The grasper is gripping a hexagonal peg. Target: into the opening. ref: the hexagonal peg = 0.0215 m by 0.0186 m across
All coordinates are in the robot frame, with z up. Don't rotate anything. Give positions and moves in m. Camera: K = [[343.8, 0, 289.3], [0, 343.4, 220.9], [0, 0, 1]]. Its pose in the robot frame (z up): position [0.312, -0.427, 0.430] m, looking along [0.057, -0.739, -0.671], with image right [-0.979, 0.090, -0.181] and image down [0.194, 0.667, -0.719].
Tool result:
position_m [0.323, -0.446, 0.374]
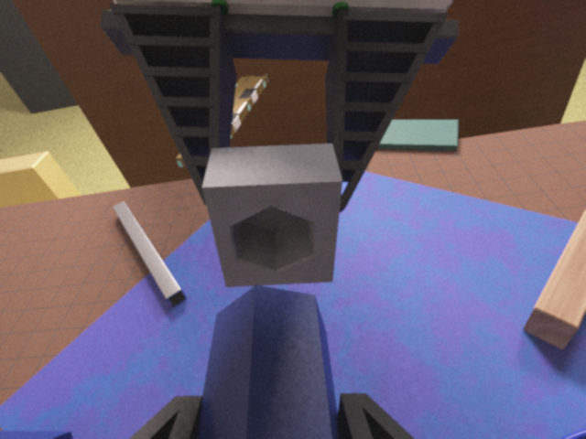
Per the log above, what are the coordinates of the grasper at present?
[0.323, -0.446, 0.374]
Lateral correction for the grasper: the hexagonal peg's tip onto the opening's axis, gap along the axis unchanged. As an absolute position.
[0.323, -0.446, 0.370]
